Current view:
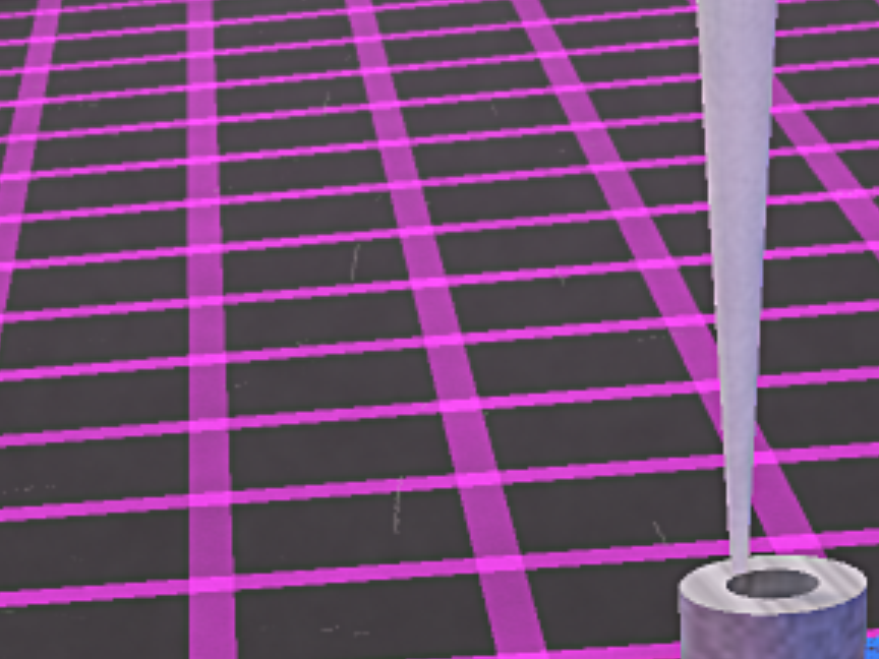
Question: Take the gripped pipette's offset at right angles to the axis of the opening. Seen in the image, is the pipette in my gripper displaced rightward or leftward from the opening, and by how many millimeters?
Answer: Leftward, 2.5 mm
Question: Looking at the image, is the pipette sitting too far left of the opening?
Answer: Yes
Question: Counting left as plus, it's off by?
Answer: 2.5 mm
